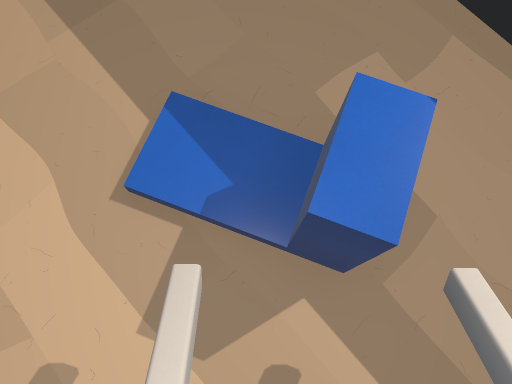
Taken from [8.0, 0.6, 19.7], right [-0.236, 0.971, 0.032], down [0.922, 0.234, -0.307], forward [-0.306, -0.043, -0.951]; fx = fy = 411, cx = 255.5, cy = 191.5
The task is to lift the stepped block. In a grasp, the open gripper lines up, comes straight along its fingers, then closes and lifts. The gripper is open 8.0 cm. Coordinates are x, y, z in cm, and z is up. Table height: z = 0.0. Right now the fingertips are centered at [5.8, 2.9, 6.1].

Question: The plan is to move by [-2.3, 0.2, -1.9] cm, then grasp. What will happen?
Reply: It's held firmly, and lifts cleanly.

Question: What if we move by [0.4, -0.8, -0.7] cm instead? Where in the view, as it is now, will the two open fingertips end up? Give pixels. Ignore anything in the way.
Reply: [179, 281] and [411, 284]

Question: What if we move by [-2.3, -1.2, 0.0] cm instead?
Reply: [186, 199] and [416, 204]
